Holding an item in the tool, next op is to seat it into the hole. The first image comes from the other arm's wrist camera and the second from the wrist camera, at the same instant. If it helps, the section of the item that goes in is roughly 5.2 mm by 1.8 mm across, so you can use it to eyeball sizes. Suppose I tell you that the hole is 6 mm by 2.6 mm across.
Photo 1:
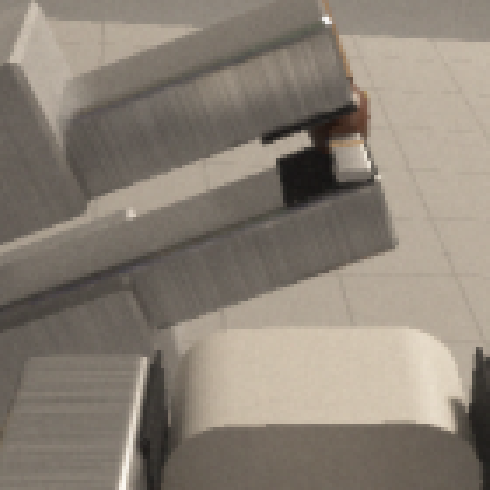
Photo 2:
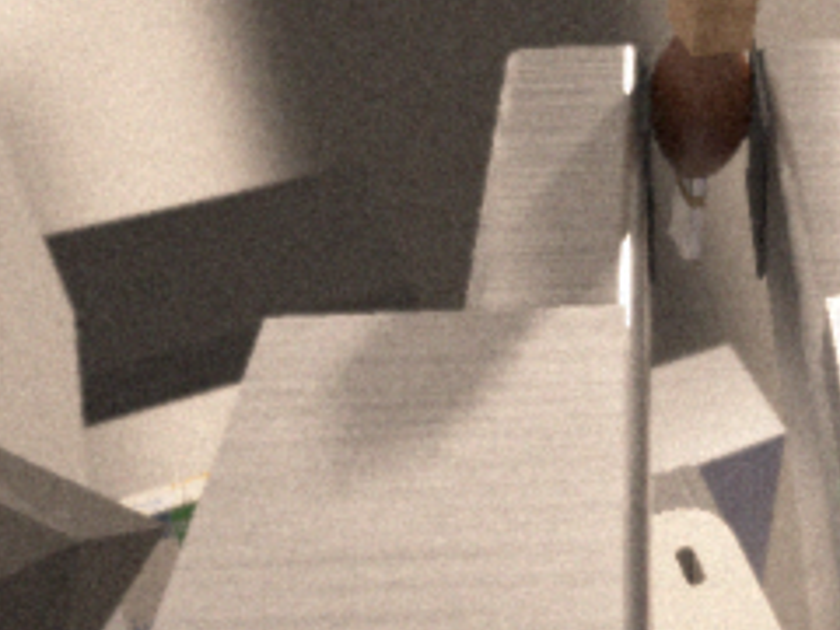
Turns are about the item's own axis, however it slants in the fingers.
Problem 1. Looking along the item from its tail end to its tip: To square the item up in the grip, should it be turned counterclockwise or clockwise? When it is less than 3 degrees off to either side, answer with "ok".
clockwise
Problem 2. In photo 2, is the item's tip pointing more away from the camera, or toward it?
away
